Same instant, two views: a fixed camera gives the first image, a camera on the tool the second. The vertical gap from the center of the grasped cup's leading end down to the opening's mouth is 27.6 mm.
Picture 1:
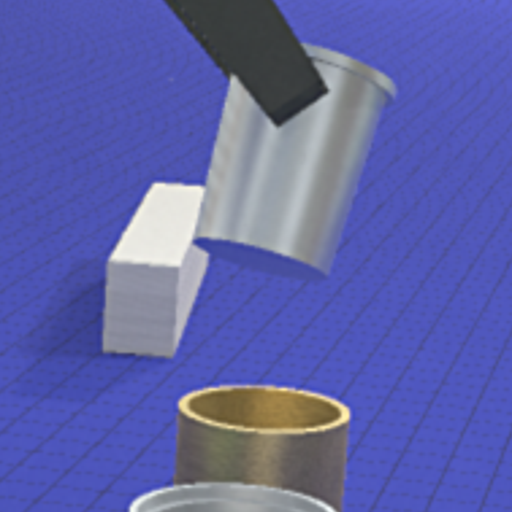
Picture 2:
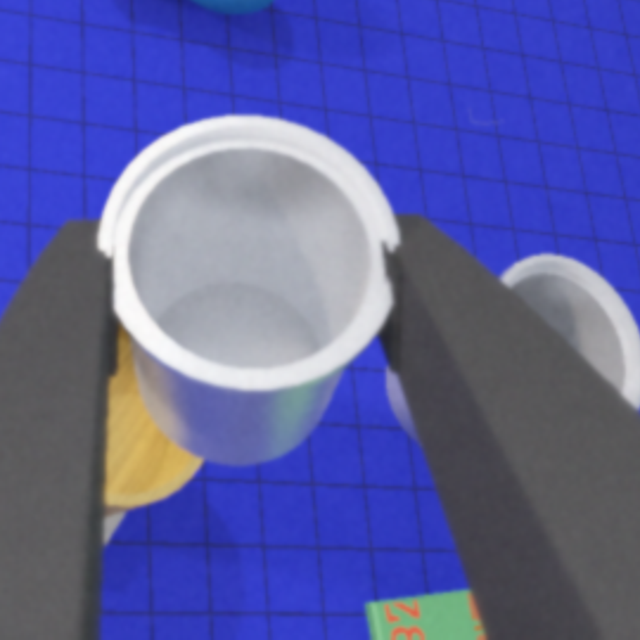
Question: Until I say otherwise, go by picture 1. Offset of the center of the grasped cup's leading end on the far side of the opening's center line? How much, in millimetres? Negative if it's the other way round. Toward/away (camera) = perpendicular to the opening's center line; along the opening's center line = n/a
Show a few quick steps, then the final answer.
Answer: Picture 1: leading end at (259, 259), opening at (264, 408)
Picture 2: leading end at (233, 368), opening at (120, 394)
Let g be the gap along the axis, d the offset away from picture 1's camera, and s the offset to the right in picture 1
s ≈ -2.7 mm
In picture 1 it looks 25.6 mm out along the axis: 0.96 g + 0.27 d = 25.6
In picture 2 it looks 14.0 mm out along the axis: 0.42 g - 0.86 d + 0.28 s = 14.0
Solving: g = 27.7 mm, d = -3.6 mm
Final answer: -3.6
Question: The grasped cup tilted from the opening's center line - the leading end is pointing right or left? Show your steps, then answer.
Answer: Leading end at (259, 259)
20 mm back along its center line: (290, 151)
If it were straight, that would be at (267, 146)
The difference has a component of 23.1 px right
At about 5.82 px/mm, that's 23.1 / 5.82 = 4.0 mm
Its back end leans asin(4.0 / 20) = 12° that way, so its leading end points left
Final answer: left
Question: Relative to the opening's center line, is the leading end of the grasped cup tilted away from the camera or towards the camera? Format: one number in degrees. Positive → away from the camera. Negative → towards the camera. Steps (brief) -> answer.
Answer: If it were straight, the grasped cup would be seen about 78° from end-on
It's seen about 100° from end-on
Its back end leans 100 - 78 = 22° away from the camera, so its leading end points towards the camera
Final answer: -22
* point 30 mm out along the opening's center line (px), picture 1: (276, 243)
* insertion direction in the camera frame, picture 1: [-0.09, 0.98, 0.18]
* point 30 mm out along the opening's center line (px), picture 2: (212, 345)
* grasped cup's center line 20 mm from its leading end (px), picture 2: (241, 304)
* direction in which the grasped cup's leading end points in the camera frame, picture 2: [0.05, 0.55, 0.84]
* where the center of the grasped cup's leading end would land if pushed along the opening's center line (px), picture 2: (147, 410)
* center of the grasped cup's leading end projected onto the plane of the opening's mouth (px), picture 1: (248, 413)
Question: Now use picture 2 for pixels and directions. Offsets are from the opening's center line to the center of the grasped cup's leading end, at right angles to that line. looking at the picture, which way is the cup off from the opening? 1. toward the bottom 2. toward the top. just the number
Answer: 1
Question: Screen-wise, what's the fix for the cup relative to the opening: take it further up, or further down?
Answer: Take it further up on the screen.
